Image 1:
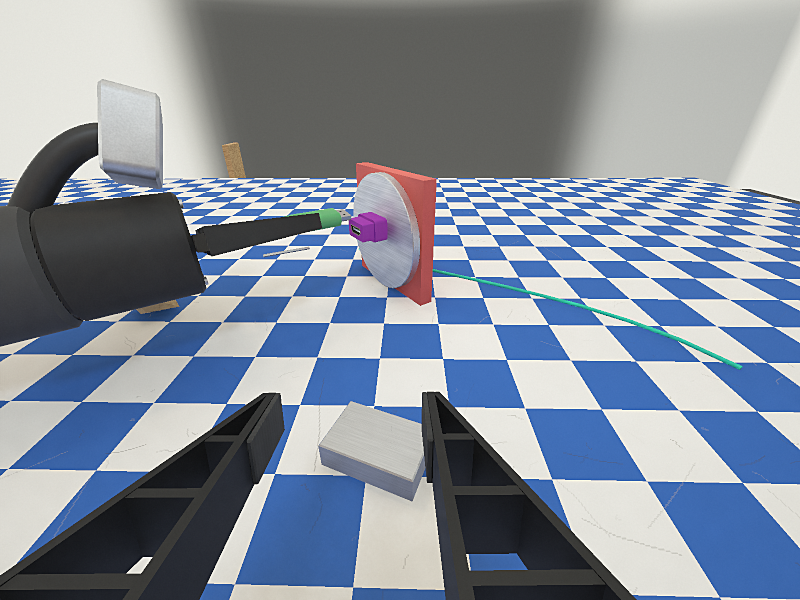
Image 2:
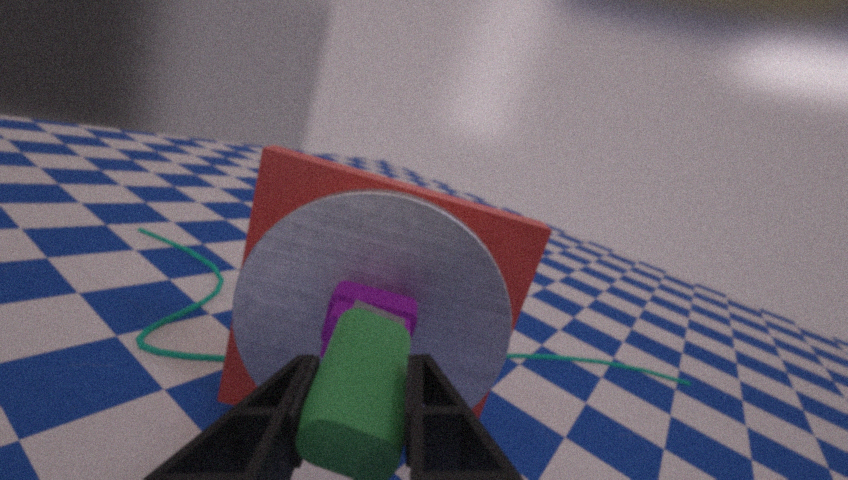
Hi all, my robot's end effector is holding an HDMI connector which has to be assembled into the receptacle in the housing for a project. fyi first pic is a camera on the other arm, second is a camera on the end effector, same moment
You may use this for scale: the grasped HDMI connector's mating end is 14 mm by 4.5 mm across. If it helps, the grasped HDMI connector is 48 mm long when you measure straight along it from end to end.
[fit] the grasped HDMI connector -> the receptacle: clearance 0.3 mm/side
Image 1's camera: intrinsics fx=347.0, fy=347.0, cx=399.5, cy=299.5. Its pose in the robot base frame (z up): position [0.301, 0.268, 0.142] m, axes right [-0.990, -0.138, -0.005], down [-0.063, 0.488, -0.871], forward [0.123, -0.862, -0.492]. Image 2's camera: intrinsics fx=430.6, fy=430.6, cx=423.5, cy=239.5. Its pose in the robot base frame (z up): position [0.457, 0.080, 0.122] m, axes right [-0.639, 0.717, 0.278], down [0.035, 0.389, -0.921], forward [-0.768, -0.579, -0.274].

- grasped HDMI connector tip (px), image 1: (347, 214)

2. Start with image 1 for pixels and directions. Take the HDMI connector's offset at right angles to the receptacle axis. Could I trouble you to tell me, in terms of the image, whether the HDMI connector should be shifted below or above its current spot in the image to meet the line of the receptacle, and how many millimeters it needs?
Below, 12.6 mm

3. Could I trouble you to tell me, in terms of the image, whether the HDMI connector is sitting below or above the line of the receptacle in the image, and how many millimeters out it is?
Above, 12.6 mm
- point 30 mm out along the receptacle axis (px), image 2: (347, 417)

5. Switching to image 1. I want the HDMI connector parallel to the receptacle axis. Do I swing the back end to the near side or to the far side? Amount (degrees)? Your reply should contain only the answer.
0°

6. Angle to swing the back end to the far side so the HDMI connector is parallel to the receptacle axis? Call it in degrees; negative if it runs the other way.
0
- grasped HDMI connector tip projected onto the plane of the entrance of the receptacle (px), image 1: (355, 213)

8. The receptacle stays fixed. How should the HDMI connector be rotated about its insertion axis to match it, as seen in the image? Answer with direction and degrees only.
counterclockwise 8 degrees

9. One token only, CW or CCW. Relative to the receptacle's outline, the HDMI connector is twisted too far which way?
CW
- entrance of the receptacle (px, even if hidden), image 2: (364, 346)
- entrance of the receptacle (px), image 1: (355, 230)
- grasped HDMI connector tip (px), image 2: (377, 315)
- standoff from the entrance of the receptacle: 6.5 mm
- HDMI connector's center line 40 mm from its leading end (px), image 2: (355, 419)
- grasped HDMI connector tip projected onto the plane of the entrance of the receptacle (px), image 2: (379, 305)
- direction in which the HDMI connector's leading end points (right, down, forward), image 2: [-0.01, -0.29, 0.96]

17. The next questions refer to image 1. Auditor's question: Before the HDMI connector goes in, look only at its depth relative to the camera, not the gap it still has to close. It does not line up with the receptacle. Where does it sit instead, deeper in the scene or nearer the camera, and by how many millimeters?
Nearer the camera, 5.3 mm

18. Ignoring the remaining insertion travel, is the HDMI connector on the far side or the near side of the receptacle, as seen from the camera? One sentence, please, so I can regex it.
It is on the near side.

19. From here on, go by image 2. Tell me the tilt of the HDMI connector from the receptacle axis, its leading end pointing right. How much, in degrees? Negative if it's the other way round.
0

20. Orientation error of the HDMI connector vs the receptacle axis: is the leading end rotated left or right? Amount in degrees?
0°
